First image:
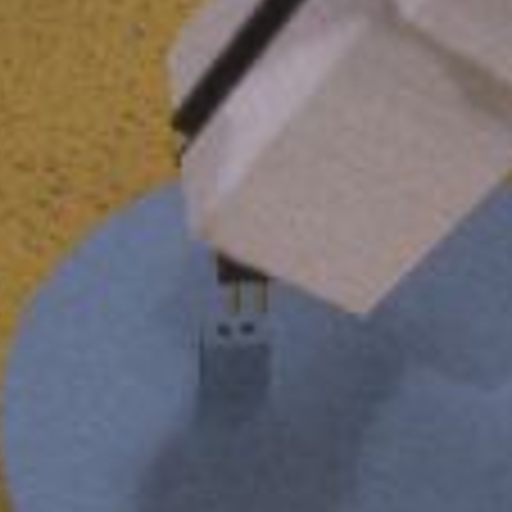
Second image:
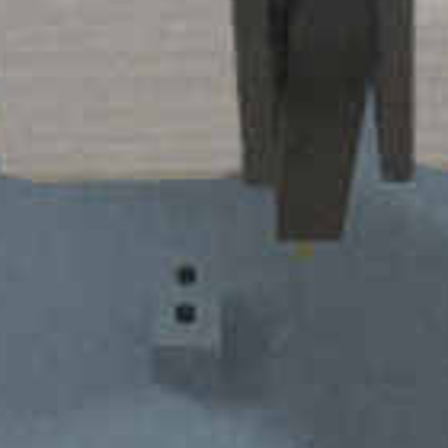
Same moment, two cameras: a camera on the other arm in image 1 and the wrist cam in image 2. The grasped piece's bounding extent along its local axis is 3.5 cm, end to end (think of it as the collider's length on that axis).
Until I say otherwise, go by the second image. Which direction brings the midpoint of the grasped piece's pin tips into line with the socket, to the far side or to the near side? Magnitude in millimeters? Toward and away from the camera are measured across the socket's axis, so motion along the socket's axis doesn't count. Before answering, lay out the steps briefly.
The second image: lower end at x=302, y=233, socket at x=186, y=293
The first image: lower end at x=247, y=313, socket at x=235, y=329
Let g be the gap along the axis, d the offset away from the second image's camera, and s the offset to the right in the second image
s ≈ 8.8 mm
In the second image it looks 4.4 mm out along the axis: 0.34 g + 0.93 d - 0.11 s = 4.4
In the first image it looks 2.1 mm out along the axis: 0.65 g + 0.05 d - 0.76 s = 2.1
Solving: g = 13.5 mm, d = 0.9 mm
So: near side, 0.9 mm
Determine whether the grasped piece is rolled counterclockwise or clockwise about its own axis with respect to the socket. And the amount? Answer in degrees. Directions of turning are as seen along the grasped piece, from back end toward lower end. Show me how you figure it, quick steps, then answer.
Across its lower end, its midline runs from x=294, y=233 to x=311, y=233
Matched to the socket, that would run from x=294, y=233 to x=311, y=233
So it's rolled about 0°
So: 0°
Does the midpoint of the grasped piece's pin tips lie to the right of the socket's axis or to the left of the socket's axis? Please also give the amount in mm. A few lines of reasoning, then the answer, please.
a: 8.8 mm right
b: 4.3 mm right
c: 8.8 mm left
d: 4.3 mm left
Lower end at x=302, y=233, socket at x=186, y=293
Gap along the axis ≈ 13.6 mm
Pushed straight in, it lands at x=291, y=294
Its miss has a component of 104.5 px right
Scale that way ≈ 11.84 px/mm
Offset = 104.5 / 11.84 = 8.8 mm
So: a
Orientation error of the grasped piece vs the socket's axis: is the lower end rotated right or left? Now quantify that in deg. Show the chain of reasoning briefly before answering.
Lower end at x=302, y=233
30 mm back along its center line: x=326, y=20
If it were straight, that would be at x=342, y=23
The difference has a component of 15.9 px left
At about 18.02 px/mm, that's 15.9 / 18.02 = 0.9 mm
Its back end leans asin(0.9 / 30) = 2° that way, so its lower end points right
So: right, 2°
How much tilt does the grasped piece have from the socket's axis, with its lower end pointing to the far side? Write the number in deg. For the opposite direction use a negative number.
0
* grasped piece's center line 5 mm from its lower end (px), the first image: x=248, y=286
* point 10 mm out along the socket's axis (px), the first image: x=238, y=281
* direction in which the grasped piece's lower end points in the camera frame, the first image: [0.05, 0.67, 0.74]
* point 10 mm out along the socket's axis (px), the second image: x=185, y=250
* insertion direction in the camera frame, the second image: [-0.07, 0.57, 0.82]
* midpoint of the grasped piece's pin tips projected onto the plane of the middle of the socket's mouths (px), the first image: x=243, y=379
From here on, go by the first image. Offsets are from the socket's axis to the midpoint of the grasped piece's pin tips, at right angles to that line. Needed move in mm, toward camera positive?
-8.8 mm
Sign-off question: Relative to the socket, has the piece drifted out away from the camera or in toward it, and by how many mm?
In toward the camera, 8.8 mm
